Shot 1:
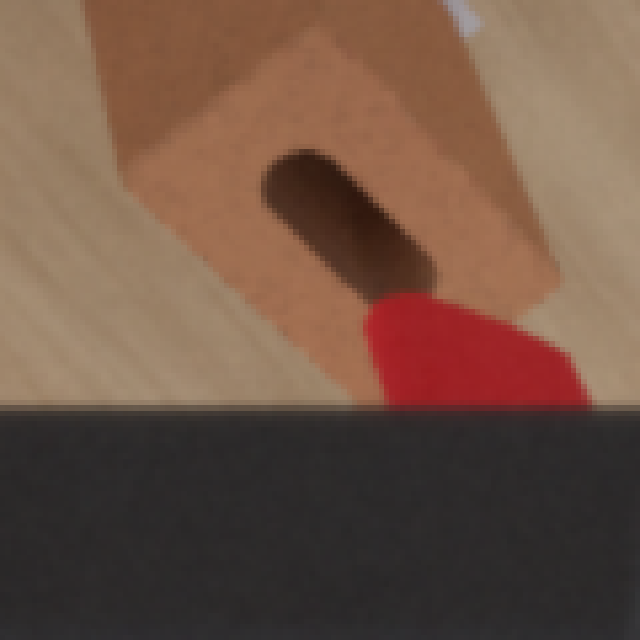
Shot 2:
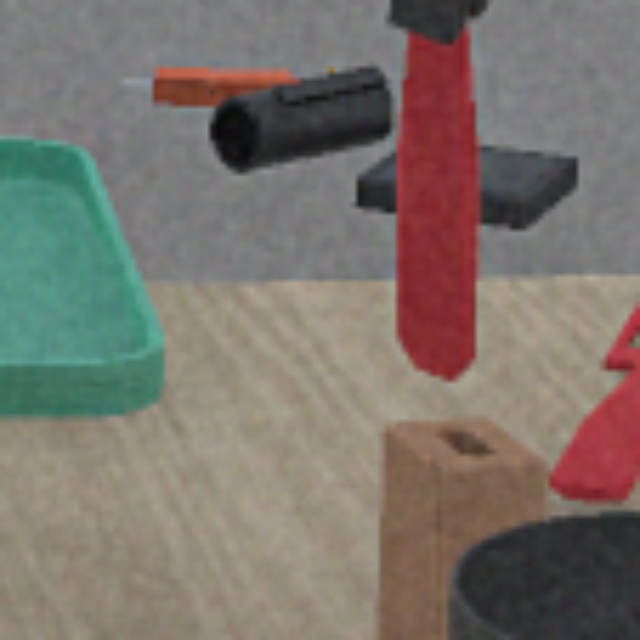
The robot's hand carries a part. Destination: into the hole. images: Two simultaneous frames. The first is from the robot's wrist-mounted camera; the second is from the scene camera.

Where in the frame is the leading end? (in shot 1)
(461, 326)
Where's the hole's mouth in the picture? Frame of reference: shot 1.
(351, 234)
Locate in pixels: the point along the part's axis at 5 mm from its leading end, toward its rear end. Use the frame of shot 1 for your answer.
(474, 358)
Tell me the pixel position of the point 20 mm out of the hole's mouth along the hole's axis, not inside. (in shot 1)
(408, 409)
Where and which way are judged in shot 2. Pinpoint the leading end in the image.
(436, 371)
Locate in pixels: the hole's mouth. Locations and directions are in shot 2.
(465, 442)
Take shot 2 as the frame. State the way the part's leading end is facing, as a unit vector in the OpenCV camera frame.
[0.07, 0.90, 0.43]
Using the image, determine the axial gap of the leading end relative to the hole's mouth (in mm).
10
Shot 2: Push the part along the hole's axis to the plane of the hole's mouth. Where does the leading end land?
(433, 436)
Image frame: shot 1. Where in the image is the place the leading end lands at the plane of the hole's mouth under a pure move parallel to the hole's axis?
(430, 242)
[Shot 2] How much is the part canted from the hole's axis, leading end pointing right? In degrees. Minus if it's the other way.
1
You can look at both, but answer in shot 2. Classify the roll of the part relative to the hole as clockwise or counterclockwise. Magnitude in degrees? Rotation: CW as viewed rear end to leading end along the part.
28° counterclockwise
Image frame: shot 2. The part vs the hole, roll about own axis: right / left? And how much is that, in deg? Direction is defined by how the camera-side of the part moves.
28° right
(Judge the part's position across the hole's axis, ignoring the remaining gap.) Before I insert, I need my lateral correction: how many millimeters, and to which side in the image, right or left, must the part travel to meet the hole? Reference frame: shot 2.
5 mm, right
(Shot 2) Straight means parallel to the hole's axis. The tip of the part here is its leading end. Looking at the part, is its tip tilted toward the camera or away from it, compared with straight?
away
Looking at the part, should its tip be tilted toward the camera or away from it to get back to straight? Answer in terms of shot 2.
toward
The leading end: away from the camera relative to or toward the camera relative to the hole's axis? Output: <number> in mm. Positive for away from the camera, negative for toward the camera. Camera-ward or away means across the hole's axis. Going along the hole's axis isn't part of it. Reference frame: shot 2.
3
